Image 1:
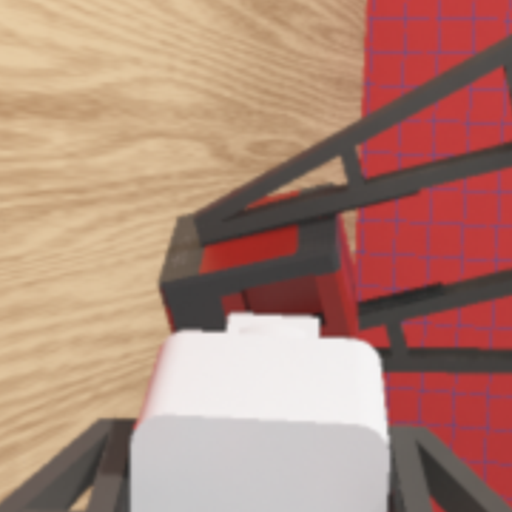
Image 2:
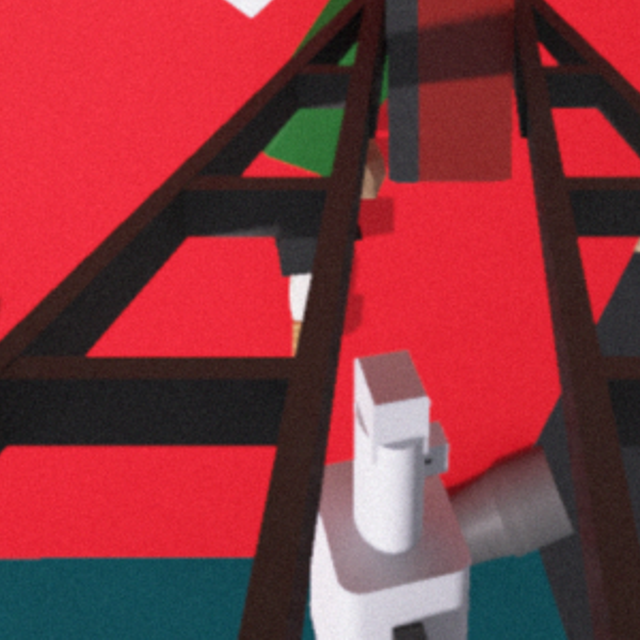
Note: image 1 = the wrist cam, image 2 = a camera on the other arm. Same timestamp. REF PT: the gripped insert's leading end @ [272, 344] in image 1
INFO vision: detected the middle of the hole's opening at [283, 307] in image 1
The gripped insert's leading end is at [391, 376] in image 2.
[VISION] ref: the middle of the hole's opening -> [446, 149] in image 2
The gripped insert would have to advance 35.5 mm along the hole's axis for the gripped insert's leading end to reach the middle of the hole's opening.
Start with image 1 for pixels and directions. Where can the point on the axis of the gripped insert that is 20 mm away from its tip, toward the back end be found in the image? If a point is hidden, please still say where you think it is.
[267, 403]

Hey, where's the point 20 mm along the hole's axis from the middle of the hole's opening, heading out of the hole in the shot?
[280, 357]

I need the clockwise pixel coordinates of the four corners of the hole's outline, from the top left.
[240, 290], [314, 274], [327, 325], [253, 340]

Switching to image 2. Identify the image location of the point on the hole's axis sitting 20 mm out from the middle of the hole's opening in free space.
[446, 276]

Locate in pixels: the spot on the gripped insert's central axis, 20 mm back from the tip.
[388, 492]

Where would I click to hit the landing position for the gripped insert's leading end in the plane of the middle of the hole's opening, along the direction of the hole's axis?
[388, 155]

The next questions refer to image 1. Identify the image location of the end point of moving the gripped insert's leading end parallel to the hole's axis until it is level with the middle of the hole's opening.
[280, 257]

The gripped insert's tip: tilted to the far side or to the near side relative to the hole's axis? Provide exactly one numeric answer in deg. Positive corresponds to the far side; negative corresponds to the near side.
2

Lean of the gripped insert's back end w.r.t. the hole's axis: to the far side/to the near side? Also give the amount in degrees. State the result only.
2° to the near side

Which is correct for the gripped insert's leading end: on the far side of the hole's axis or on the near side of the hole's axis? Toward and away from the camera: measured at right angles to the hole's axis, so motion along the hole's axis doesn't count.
near side

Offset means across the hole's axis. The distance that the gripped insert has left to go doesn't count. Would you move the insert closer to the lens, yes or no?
No

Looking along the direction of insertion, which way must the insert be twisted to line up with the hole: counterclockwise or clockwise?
counterclockwise

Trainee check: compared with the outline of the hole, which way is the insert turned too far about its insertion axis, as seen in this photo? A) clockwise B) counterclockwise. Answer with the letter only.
A
